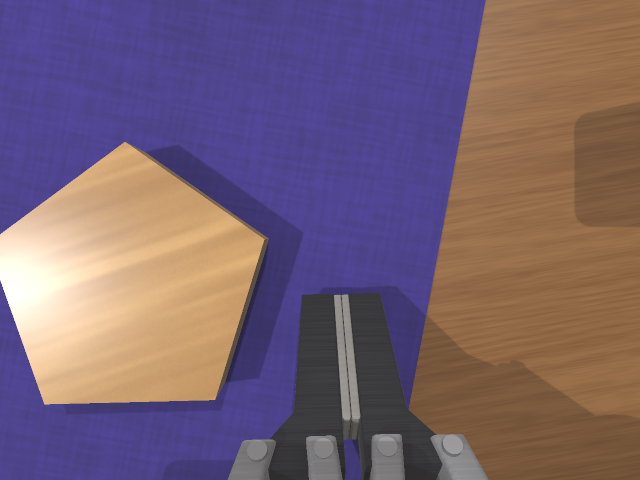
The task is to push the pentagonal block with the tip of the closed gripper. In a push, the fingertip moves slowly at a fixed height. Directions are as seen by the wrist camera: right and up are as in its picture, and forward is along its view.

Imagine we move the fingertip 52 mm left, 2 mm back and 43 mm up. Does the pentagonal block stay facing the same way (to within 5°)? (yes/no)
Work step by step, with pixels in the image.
The push goes from (340, 306) to (174, 170).
In the image, it goes mostly left.
The center of mass is at (138, 283).
The push's line passes above the center of mass.
Pushing left, above the center of mass, turns it counterclockwise.
Answer: no
